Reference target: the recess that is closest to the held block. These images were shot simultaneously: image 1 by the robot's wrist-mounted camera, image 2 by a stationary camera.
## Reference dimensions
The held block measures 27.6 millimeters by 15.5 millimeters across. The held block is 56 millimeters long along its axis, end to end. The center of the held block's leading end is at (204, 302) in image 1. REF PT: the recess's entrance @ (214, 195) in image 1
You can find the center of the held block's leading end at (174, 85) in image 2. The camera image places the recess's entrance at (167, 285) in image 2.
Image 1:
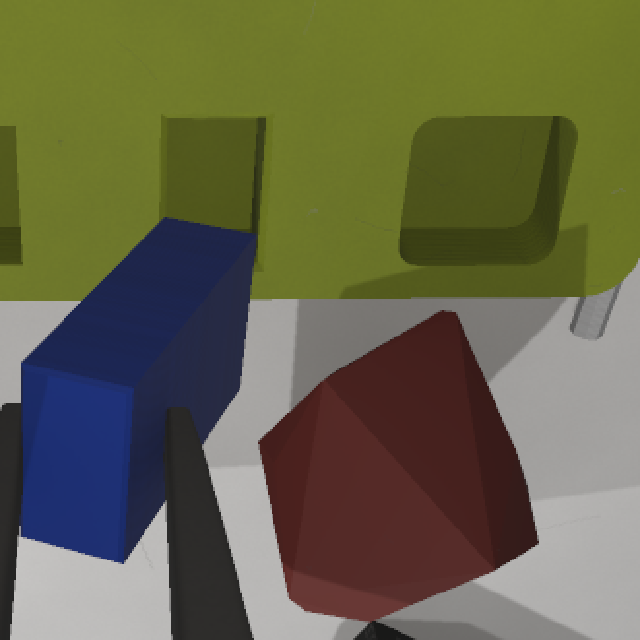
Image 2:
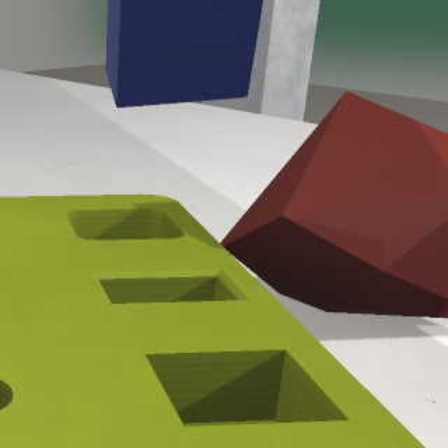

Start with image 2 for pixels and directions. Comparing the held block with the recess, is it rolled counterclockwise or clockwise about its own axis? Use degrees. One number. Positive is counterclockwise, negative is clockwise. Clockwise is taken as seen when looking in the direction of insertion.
-2

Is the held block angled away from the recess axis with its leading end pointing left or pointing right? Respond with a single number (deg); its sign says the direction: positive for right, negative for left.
-1

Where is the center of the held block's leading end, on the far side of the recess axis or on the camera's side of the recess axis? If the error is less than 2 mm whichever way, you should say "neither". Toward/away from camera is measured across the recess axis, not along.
camera's side

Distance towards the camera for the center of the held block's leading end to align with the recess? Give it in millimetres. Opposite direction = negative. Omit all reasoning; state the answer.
-5.3

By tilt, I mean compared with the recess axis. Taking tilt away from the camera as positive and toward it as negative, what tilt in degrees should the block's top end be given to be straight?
+22°

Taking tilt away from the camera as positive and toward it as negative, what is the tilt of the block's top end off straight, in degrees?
-22°

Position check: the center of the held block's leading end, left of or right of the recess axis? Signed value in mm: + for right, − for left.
-2.3

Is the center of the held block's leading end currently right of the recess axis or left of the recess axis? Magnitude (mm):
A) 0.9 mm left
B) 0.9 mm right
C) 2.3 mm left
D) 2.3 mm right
C
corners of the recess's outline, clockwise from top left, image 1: (167, 120), (266, 120), (257, 265), (165, 266)
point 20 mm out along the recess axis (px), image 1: (220, 243)
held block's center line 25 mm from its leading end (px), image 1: (153, 367)
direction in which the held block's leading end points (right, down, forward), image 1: [0.38, -0.50, 0.78]
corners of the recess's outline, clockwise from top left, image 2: (98, 274), (217, 271), (242, 298), (113, 301)
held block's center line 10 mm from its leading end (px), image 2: (178, 42)
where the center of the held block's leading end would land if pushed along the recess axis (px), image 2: (157, 292)
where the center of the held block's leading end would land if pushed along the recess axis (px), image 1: (191, 178)
